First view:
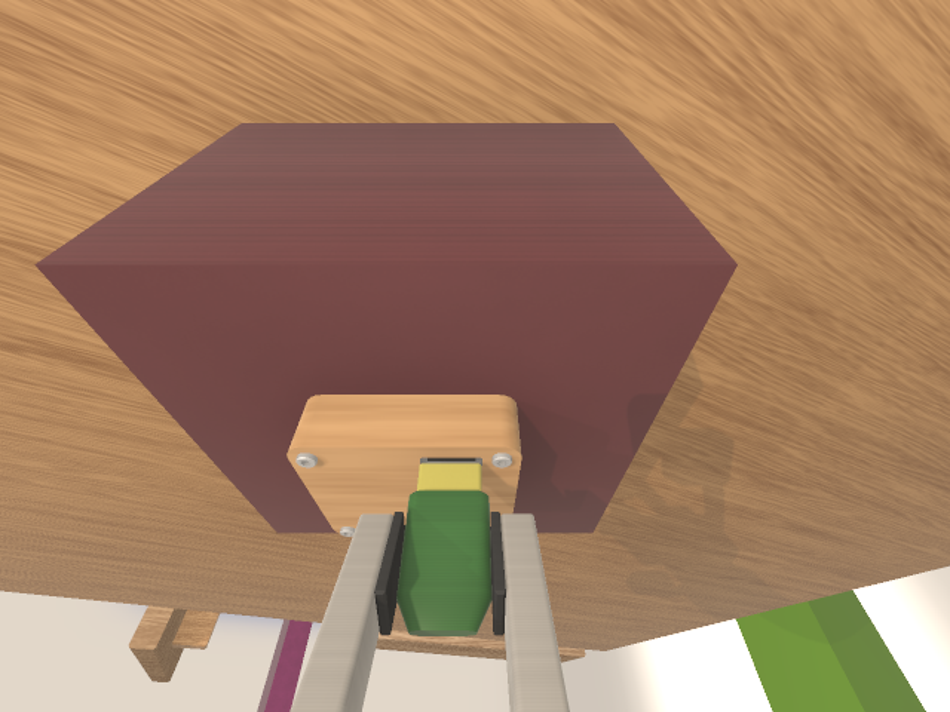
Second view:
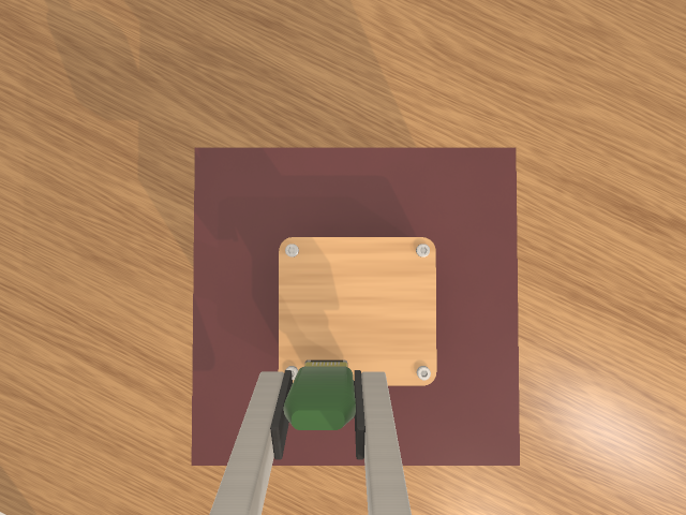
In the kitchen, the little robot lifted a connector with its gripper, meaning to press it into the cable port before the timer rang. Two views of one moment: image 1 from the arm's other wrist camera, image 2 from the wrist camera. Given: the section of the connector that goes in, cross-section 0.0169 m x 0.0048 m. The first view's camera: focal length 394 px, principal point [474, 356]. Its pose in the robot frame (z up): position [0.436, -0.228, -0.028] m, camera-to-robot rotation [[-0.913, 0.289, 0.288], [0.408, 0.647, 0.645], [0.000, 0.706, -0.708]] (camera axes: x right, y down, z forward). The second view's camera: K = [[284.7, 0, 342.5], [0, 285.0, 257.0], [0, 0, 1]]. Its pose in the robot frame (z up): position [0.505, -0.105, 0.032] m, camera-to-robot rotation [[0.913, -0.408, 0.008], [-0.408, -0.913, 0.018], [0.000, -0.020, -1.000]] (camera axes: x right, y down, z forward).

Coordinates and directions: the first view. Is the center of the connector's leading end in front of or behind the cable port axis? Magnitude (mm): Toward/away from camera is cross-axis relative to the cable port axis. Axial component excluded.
0 mm

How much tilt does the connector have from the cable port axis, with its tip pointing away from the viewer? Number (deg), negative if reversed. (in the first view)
0
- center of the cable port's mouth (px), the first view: [451, 462]
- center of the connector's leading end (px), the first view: [450, 467]
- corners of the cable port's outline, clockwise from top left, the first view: [419, 457], [482, 457], [482, 467], [421, 467]
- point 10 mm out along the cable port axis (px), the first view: [449, 496]
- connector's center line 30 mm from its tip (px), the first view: [444, 589]
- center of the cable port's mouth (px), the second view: [326, 366]
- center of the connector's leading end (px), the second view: [326, 367]
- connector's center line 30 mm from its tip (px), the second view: [320, 405]
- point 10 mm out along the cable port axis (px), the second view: [324, 376]
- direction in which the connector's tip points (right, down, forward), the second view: [0.00, 0.02, 1.00]
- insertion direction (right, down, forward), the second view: [0.00, 0.02, 1.00]
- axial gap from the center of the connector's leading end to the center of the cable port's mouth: 2 mm
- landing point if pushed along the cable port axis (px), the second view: [326, 366]
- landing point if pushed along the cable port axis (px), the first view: [450, 462]

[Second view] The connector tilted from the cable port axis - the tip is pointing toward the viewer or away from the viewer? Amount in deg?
0 deg
